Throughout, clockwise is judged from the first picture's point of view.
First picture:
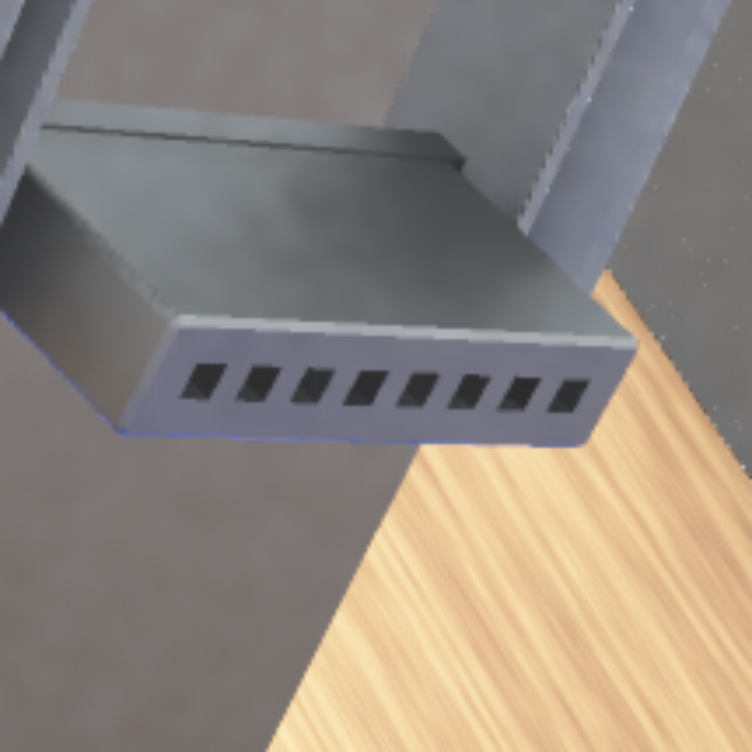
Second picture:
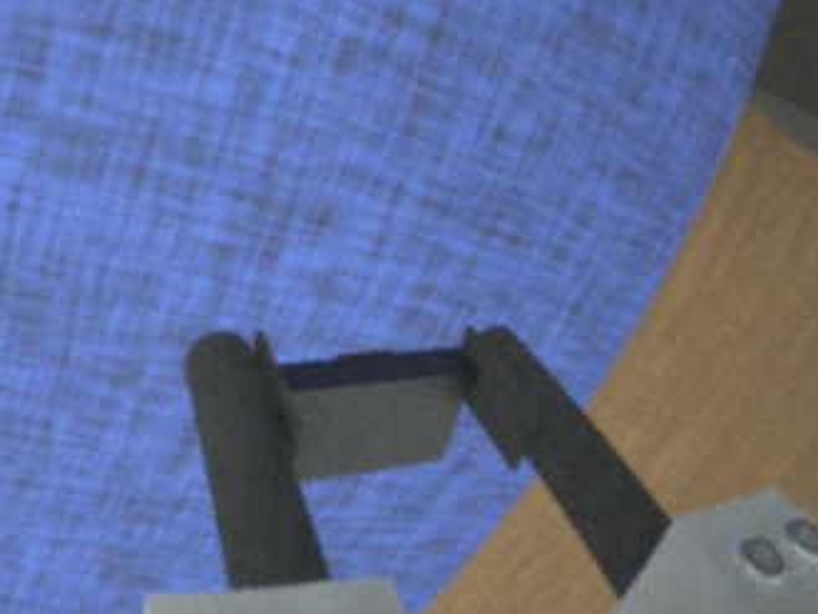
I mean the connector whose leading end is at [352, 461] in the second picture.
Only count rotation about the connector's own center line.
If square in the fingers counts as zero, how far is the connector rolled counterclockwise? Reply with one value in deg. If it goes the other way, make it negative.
-5.7
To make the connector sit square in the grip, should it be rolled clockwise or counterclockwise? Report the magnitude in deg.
Counterclockwise, 5.7°
